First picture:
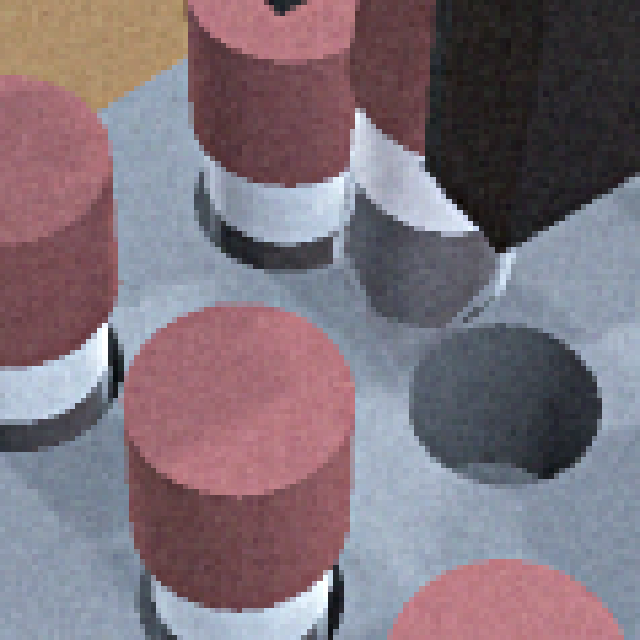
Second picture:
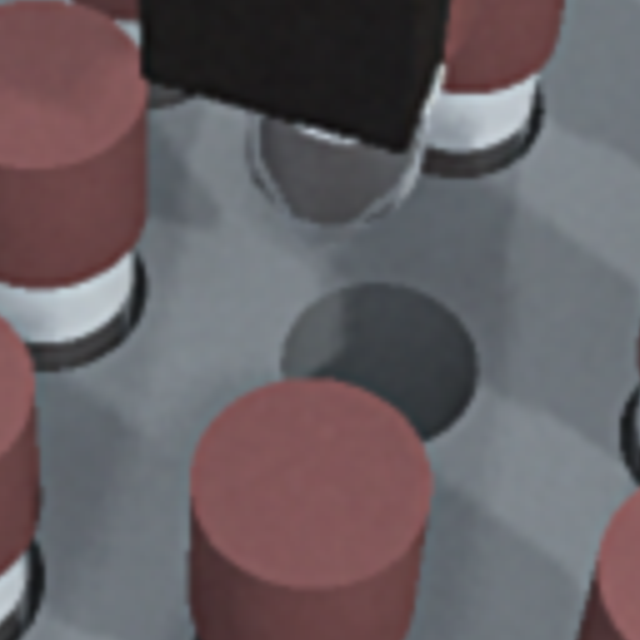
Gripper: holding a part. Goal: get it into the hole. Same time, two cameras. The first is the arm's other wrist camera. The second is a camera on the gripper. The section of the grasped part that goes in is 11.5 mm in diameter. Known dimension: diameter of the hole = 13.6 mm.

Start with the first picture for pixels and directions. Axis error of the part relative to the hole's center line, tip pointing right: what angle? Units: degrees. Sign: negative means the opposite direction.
-5
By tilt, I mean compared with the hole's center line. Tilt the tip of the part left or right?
Right
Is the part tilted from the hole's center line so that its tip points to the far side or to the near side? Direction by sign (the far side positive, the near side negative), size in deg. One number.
-1
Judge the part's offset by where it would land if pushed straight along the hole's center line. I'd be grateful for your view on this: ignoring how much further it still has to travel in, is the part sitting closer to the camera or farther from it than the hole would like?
closer
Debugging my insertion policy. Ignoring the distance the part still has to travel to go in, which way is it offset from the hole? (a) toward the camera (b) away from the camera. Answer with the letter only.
a
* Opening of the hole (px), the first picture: (504, 403)
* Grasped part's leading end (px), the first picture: (401, 346)
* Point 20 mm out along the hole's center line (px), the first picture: (525, 228)
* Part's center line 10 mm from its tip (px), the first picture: (421, 257)
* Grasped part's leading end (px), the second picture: (317, 233)
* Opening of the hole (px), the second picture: (380, 364)
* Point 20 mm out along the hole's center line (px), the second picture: (399, 193)
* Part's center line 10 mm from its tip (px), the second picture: (332, 153)
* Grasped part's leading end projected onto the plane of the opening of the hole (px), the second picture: (312, 292)
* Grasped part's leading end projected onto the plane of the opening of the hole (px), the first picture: (397, 407)
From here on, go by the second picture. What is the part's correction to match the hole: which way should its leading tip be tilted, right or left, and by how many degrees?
Right, 4 degrees
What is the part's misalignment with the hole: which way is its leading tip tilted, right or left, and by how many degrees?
Left, 4 degrees
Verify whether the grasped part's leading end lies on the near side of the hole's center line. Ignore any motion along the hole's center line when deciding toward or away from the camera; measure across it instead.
No
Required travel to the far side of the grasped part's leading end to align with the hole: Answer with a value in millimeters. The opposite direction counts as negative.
-5.4
